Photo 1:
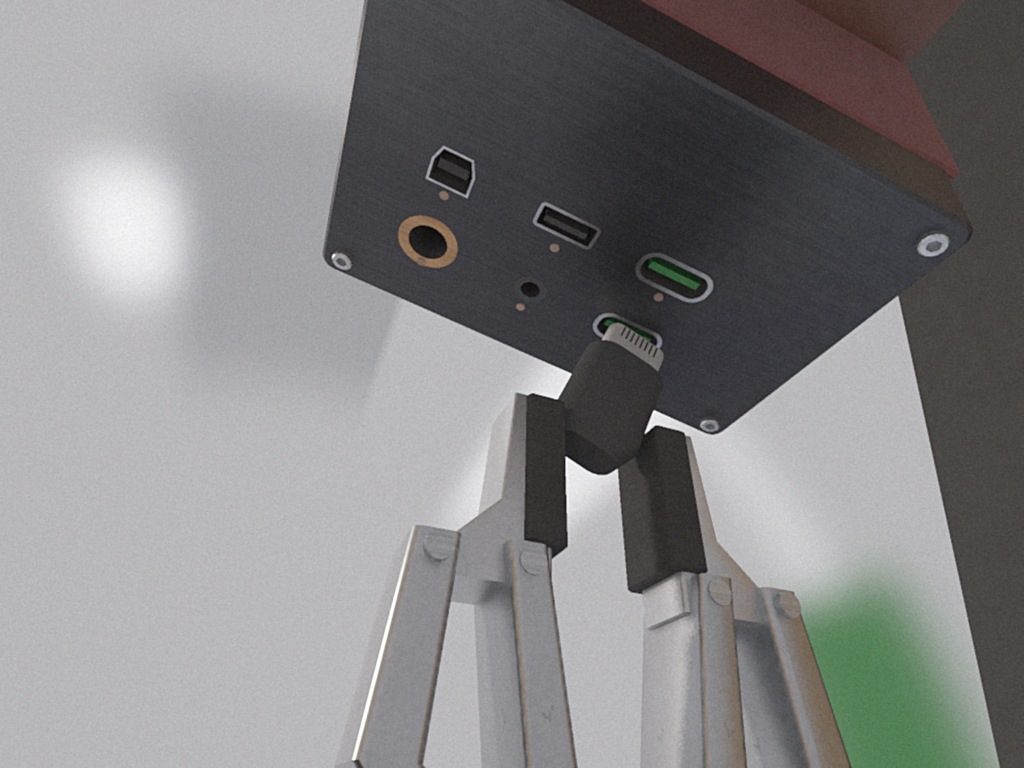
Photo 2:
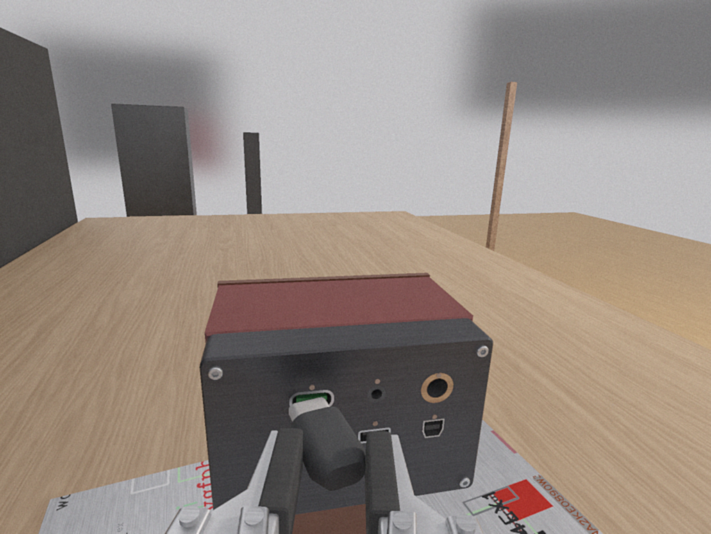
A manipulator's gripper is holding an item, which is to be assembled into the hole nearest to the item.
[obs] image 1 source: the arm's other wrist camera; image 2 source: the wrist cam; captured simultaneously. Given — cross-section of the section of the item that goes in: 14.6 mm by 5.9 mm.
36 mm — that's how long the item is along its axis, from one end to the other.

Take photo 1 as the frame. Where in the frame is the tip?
(635, 343)

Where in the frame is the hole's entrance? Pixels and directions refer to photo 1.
(627, 334)

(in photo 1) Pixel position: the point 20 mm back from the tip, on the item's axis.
(609, 398)

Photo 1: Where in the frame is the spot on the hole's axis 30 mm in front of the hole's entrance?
(613, 434)

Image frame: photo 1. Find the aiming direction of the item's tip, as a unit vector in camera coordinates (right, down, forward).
[0.41, -0.63, 0.65]

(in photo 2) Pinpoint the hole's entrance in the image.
(312, 400)

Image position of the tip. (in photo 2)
(307, 406)

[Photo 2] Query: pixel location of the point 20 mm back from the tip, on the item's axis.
(326, 441)

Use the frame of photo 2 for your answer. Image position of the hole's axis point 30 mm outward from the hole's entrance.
(322, 457)

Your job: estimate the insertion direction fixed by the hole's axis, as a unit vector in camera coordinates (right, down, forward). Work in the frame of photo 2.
[-0.20, -0.30, 0.93]

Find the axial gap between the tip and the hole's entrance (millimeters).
2.6

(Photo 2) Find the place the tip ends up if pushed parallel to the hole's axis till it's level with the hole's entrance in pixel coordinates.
(306, 402)

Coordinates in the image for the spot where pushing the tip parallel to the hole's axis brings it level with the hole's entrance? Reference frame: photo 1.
(636, 336)

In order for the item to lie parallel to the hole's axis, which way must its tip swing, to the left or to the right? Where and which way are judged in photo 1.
left

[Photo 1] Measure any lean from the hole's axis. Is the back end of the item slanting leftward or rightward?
It slants leftward.

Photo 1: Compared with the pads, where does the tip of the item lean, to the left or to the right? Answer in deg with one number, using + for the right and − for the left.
25

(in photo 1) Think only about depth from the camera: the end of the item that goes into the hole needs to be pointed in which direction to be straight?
Toward the camera

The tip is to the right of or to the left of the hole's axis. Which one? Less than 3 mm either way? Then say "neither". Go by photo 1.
neither

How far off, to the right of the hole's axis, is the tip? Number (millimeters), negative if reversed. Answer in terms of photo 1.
2.1

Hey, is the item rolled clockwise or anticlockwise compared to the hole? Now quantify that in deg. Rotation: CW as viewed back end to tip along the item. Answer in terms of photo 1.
1° clockwise

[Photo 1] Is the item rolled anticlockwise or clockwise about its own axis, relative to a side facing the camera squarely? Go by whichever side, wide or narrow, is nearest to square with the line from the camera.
clockwise

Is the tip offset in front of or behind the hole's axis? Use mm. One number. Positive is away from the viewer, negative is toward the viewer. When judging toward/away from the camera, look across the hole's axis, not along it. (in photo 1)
0.3

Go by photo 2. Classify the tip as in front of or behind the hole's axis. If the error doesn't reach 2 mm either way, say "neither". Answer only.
neither

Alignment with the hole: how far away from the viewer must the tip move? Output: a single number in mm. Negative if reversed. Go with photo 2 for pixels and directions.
-0.4
